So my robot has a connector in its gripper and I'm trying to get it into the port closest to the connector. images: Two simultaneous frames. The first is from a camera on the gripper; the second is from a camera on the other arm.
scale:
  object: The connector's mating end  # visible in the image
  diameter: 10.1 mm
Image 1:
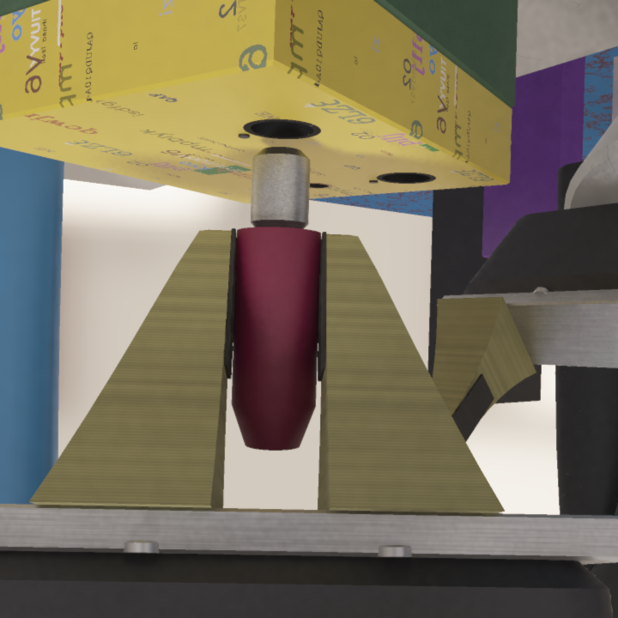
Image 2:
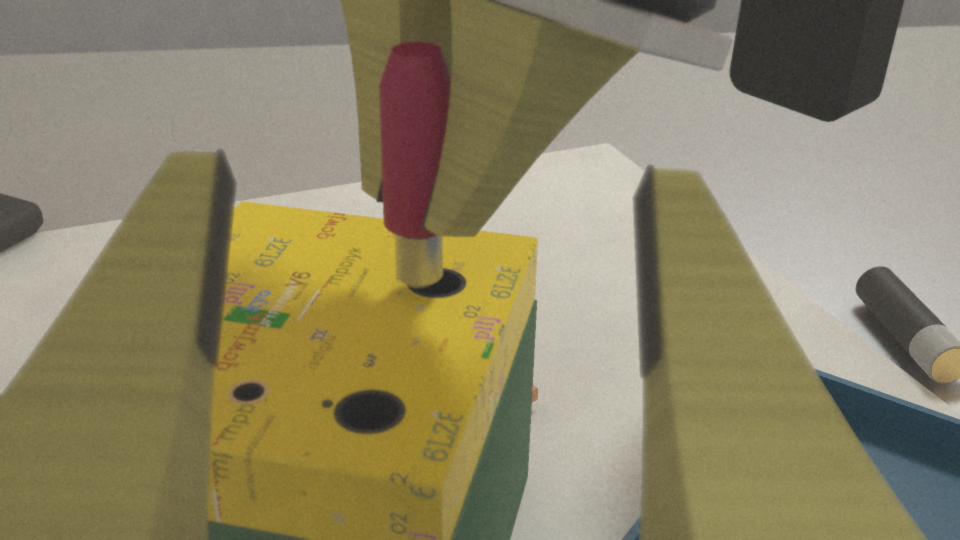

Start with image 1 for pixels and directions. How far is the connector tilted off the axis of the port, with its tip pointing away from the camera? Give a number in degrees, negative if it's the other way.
0

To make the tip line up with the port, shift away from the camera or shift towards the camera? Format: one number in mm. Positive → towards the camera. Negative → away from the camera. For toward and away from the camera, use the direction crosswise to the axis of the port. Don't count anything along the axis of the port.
4.8

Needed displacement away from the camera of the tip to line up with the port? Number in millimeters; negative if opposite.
-4.8
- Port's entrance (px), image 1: (282, 129)
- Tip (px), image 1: (281, 151)
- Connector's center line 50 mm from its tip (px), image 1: (272, 440)
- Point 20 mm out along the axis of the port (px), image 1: (278, 249)
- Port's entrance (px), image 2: (436, 282)
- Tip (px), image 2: (419, 279)
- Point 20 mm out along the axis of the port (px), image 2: (436, 200)
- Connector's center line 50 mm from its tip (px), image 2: (416, 53)
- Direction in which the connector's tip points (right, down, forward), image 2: [-0.02, 0.86, 0.50]
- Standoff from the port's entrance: 2.6 mm
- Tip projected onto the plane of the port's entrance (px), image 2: (419, 289)
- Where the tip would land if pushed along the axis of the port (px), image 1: (282, 136)
